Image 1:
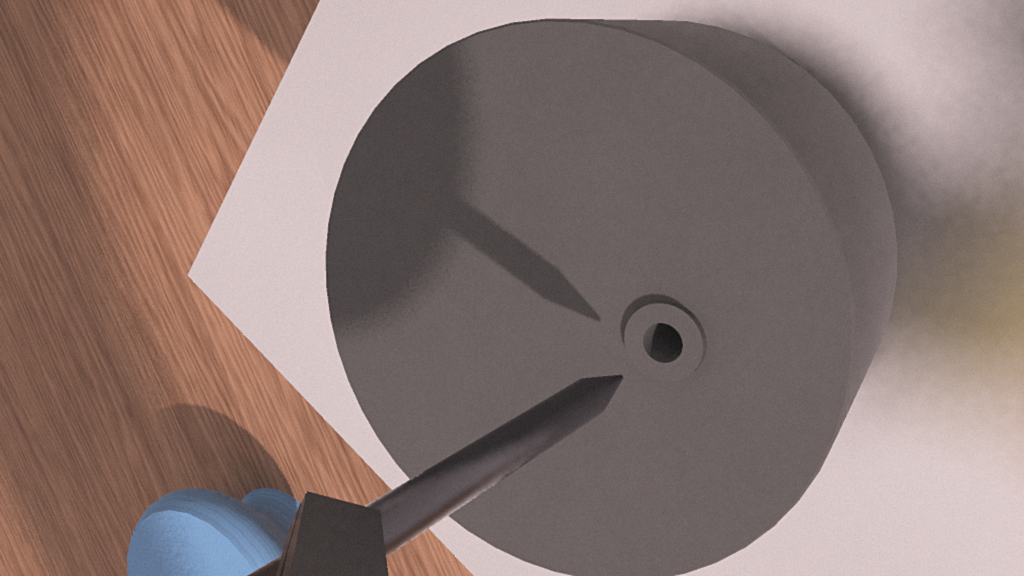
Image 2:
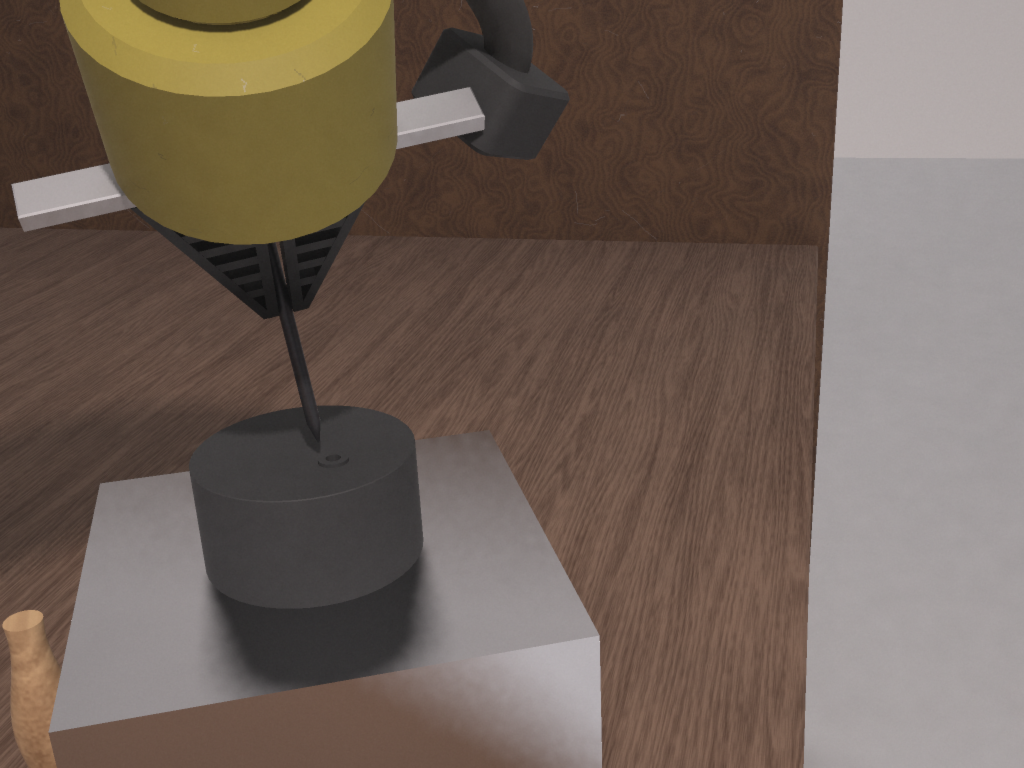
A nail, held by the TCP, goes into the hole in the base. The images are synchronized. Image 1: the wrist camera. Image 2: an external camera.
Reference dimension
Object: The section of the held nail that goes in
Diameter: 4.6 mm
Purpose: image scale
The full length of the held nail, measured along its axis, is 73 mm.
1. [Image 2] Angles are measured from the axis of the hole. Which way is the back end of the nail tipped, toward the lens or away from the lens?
Away from the lens
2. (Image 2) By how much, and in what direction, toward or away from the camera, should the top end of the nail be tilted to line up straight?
6° toward the camera
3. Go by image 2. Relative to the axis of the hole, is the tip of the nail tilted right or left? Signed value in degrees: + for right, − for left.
7
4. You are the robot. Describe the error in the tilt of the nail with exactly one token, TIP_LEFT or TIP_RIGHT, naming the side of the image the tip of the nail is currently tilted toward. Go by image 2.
TIP_RIGHT
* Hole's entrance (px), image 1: [662, 343]
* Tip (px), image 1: [620, 377]
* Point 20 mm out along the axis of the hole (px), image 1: [596, 400]
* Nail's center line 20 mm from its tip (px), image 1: [518, 441]
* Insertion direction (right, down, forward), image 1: [0.48, -0.24, 0.84]
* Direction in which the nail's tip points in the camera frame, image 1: [0.61, -0.25, 0.75]
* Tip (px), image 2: [318, 441]
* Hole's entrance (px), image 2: [333, 457]
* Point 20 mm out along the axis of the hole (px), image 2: [326, 401]
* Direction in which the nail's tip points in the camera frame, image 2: [0.18, 0.94, 0.30]
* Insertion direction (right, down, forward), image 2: [0.04, 0.92, 0.38]
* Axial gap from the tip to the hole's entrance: 6.0 mm
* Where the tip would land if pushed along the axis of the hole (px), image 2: [320, 458]
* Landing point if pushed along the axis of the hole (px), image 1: [639, 361]
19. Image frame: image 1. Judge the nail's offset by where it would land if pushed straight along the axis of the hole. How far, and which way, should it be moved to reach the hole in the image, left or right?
2.9 mm right
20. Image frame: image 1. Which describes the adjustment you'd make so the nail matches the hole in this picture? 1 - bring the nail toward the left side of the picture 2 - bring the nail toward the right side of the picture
2
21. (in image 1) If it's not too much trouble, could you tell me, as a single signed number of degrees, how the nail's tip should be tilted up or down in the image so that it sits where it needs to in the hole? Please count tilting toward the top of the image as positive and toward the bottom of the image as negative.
-2°
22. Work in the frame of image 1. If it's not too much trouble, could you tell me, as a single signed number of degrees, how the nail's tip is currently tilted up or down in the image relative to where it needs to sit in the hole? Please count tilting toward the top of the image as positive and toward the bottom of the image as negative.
+2°
